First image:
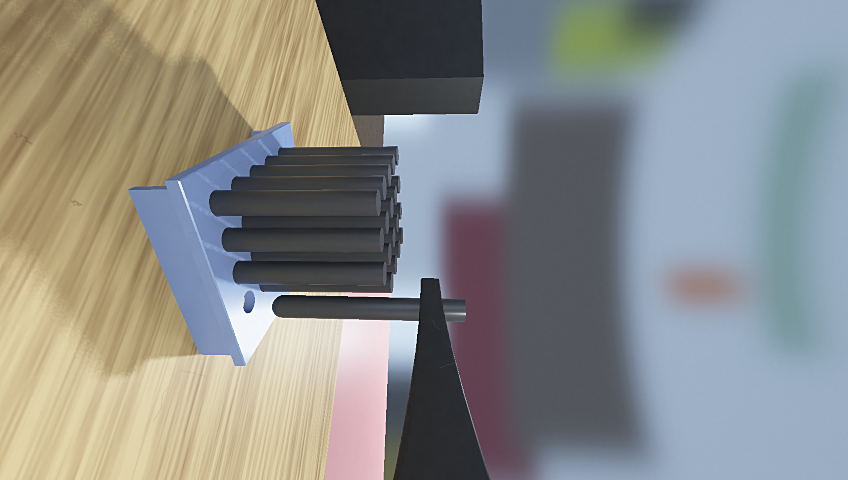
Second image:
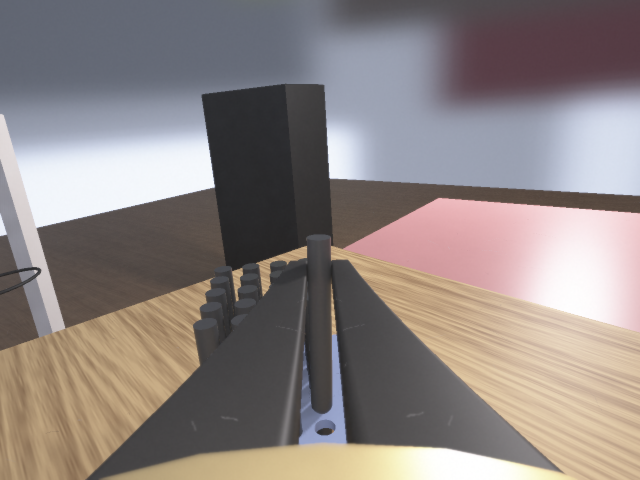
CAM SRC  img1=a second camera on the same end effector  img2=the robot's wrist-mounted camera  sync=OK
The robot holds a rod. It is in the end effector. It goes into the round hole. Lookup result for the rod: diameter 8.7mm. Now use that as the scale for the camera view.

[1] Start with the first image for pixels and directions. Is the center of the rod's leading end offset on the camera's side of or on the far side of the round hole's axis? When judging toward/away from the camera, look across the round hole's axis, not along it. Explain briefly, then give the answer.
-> The first image: tip at (272, 306), round hole at (249, 302)
The second image: tip at (322, 411), round hole at (324, 427)
Let g be the gap along the axis, d the offset away from the first image's camera, and s the offset downward in the first image
s ≈ 1.4 mm
In the first image it looks 8.3 mm out along the axis: 0.88 g + 0.47 d = 8.3
In the second image it looks -0.7 mm across the axis (right is positive): 0.58 d + 0.82 s = -0.7
Solving: g = 11.1 mm, d = -3.2 mm
Answer: Camera's side
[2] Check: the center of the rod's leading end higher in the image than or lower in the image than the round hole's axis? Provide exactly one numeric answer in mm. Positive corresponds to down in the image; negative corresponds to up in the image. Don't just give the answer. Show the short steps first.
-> Tip at (272, 306), round hole at (249, 302)
Gap along the axis ≈ 11.2 mm
Pushed straight in, it lands at (244, 305)
Its miss has a component of 3.7 px down in the image
Scale that way ≈ 2.64 px/mm
Offset = 3.7 / 2.64 = 1.4 mm
Answer: 1.4
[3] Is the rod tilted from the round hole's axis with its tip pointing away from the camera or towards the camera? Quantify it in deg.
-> 4° towards
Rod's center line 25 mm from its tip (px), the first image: (338, 307)
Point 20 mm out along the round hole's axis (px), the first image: (299, 302)
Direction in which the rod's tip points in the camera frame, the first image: [-1.00, -0.03, -0.01]
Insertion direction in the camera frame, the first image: [-1.00, 0.00, 0.05]
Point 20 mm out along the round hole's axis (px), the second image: (322, 387)
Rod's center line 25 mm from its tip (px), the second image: (321, 356)
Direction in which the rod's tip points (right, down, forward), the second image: [0.02, 0.97, 0.26]
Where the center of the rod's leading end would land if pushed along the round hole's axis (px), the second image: (323, 433)
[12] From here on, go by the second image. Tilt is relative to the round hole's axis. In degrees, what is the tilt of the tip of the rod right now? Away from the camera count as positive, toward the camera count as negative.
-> -3°
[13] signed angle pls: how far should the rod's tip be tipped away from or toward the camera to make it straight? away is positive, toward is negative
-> +3°
